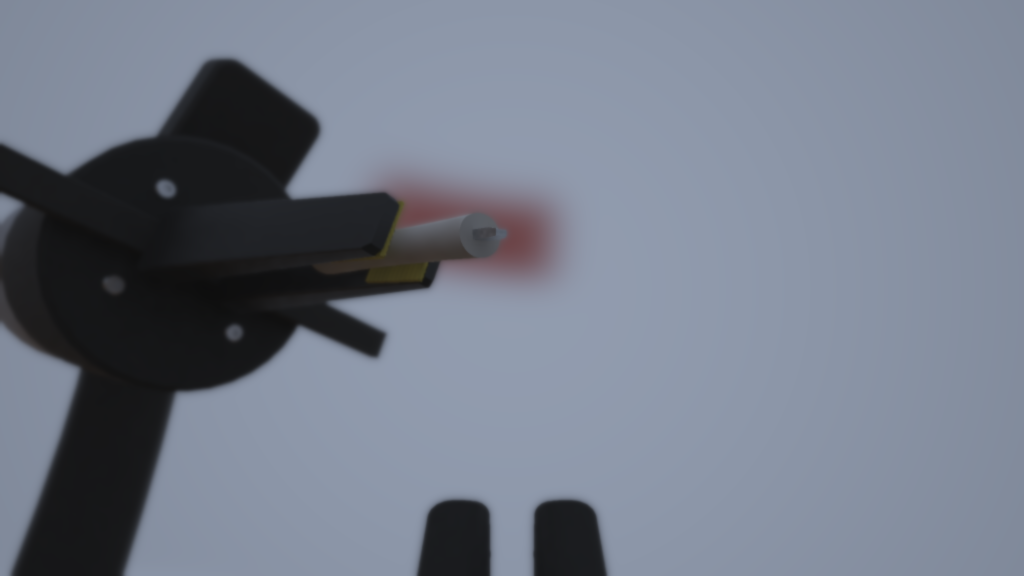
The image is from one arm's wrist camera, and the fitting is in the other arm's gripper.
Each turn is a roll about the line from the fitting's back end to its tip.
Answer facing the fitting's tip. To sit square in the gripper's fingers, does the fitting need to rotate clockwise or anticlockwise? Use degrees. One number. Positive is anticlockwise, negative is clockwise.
-25
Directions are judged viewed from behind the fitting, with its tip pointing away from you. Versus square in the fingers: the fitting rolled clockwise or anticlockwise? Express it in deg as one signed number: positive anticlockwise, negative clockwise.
-25
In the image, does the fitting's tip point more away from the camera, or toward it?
Toward
